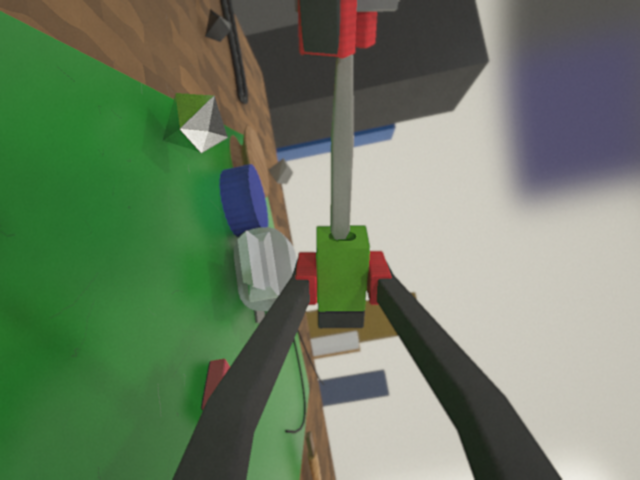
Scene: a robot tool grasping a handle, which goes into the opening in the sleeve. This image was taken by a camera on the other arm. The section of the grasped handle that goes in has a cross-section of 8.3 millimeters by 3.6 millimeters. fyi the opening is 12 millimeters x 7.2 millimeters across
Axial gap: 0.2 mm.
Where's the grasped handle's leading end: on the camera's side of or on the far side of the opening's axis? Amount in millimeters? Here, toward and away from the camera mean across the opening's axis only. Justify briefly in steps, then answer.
Leading end at [339, 237], opening at [342, 236]
Gap along the axis ≈ 0.2 mm
Pushed straight in, it lands at [339, 238]
Its miss has a component of 1.8 px towards the camera
Scale that way ≈ 1.34 px/mm
Offset = 1.8 / 1.34 = 1.3 mm
So: Camera's side, 1.3 mm
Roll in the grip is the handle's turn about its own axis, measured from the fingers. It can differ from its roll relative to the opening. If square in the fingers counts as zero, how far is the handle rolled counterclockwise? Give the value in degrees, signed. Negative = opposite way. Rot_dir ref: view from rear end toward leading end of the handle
30
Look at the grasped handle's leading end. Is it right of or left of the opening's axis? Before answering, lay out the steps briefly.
Leading end at [339, 237], opening at [342, 236]
Gap along the axis ≈ 0.2 mm
Pushed straight in, it lands at [339, 238]
Its miss has a component of 2.4 px left
Scale that way ≈ 2.35 px/mm
Offset = 2.4 / 2.35 = 1.0 mm
So: Left
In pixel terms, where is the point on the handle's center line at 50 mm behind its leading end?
[342, 120]
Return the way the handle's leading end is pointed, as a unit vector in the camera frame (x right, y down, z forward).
[0.01, 0.81, 0.59]
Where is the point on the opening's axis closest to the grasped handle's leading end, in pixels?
[342, 235]
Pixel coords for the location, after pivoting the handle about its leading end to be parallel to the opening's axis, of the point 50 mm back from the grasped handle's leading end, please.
[342, 119]
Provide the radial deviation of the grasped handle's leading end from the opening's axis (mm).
1.7 mm
